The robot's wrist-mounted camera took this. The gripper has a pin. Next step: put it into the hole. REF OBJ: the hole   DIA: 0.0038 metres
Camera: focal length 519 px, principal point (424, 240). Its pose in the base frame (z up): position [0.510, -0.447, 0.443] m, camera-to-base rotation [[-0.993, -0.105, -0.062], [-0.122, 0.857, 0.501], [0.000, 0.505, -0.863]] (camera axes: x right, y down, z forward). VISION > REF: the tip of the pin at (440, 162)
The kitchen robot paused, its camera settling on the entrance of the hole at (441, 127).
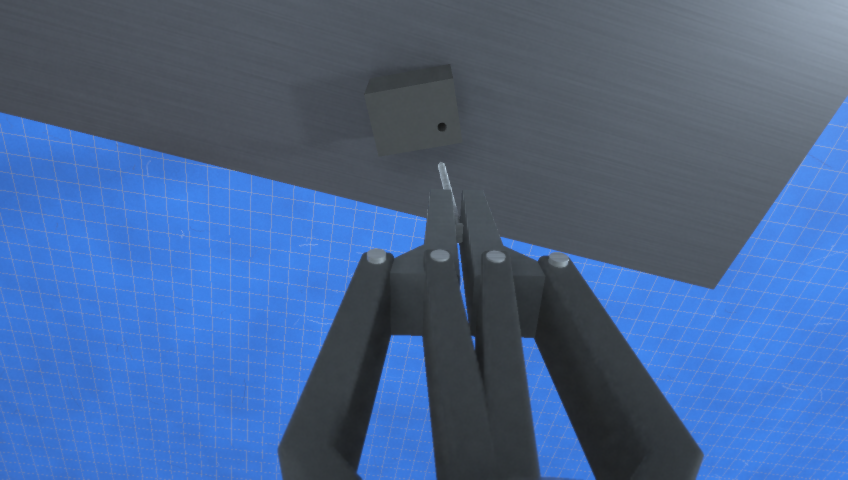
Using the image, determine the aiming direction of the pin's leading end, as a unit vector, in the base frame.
[0.05, 0.05, -1.00]

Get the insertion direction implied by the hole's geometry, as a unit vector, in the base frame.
[0.00, 0.00, -1.00]

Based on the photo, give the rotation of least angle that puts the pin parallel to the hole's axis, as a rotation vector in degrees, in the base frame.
[-3, 3, 0]

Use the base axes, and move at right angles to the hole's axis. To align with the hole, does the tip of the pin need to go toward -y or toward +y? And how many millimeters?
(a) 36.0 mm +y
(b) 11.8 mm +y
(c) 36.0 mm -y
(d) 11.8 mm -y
d

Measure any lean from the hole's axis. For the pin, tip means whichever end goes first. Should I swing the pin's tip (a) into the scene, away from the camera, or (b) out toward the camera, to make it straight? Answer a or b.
b

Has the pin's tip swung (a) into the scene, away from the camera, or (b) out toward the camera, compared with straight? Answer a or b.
a

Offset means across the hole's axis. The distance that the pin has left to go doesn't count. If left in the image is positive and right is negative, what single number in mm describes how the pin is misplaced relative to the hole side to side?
+1.7 mm

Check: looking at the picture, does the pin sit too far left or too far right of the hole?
Too far left

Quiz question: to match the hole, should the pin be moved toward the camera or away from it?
Toward it

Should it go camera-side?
Yes.
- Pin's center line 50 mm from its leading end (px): (453, 214)
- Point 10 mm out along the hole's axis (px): (442, 135)
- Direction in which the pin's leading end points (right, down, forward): [-0.06, -0.47, 0.88]
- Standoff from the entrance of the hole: 8.5 mm
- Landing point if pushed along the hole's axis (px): (440, 154)
